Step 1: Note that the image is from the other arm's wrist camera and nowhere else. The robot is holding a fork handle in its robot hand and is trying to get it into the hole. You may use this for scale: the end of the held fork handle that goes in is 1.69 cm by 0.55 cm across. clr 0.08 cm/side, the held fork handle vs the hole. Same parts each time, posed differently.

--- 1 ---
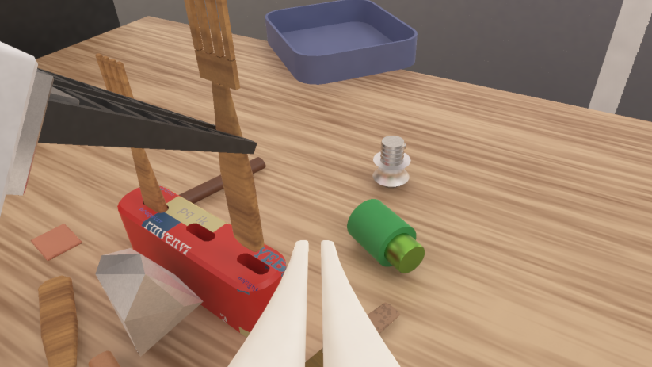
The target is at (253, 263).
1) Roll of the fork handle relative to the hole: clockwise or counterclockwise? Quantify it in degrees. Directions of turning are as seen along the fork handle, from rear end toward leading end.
0°
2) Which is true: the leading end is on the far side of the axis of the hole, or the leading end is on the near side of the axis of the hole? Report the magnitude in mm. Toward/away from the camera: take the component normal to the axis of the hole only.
0.1 mm to the near side
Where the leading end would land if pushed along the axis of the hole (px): (253, 263)

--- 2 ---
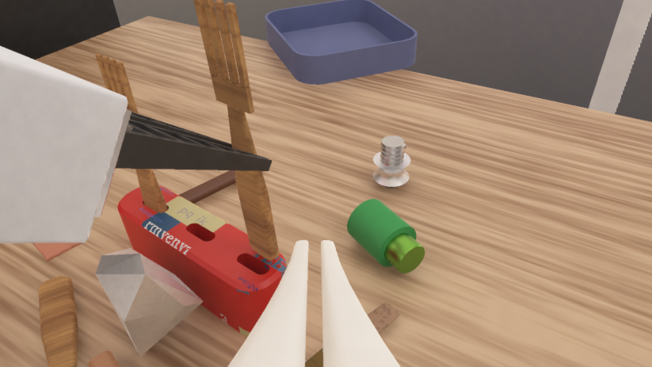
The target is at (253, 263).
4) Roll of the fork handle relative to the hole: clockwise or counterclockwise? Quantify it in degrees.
1° clockwise
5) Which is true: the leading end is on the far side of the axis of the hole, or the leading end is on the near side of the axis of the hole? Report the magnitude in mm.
4.0 mm to the far side
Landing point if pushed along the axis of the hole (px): (265, 255)

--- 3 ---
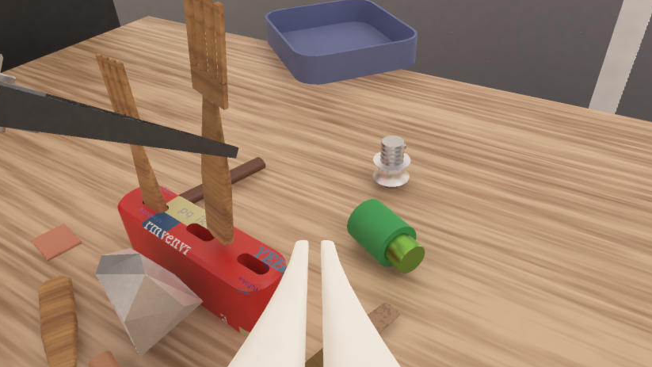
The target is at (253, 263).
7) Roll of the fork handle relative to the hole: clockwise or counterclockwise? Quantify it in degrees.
4° clockwise
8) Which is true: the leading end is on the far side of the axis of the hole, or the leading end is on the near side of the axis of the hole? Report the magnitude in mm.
17.3 mm to the far side
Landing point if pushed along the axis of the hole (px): (222, 244)

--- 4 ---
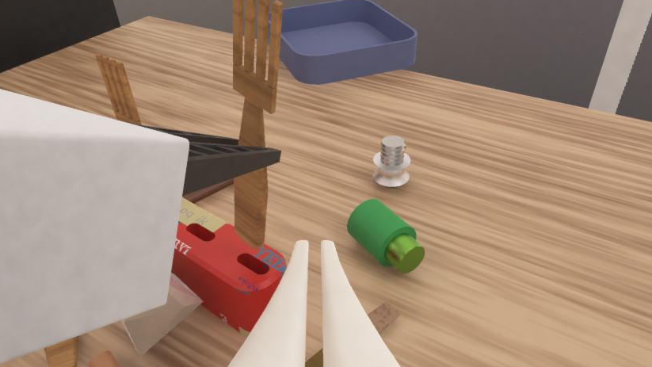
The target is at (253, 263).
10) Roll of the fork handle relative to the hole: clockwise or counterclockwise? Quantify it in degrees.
1° clockwise
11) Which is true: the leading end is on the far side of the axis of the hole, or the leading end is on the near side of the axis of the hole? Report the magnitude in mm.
5.2 mm to the far side
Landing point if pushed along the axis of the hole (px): (251, 256)

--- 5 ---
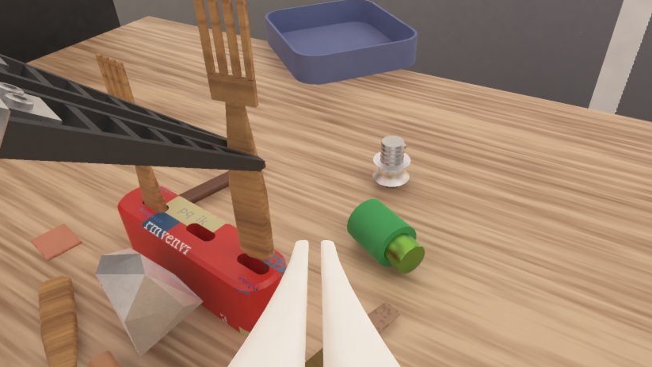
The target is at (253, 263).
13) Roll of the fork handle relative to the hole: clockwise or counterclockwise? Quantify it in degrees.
16° counterclockwise
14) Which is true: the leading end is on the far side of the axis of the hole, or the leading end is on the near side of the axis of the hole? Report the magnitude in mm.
1.8 mm to the far side
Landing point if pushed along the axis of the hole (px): (258, 259)

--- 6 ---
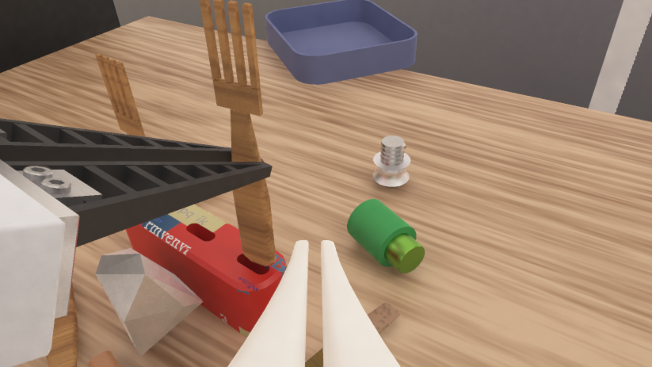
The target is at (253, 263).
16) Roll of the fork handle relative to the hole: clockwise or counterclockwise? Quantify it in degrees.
13° counterclockwise
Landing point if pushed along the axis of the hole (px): (260, 262)

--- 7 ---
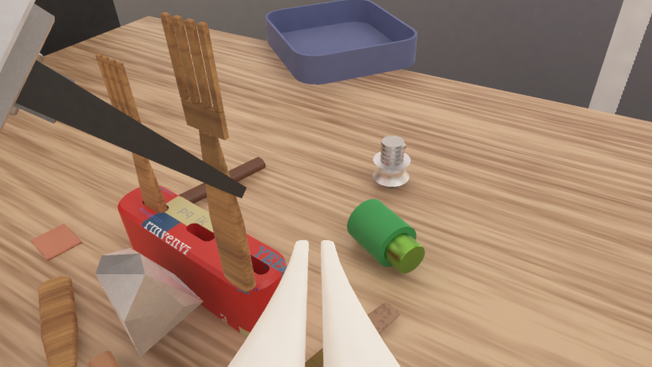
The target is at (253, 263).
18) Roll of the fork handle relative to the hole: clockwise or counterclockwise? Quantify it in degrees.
2° counterclockwise
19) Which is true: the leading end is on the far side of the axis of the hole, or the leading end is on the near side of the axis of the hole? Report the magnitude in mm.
12.2 mm to the near side
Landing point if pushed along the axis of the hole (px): (241, 285)
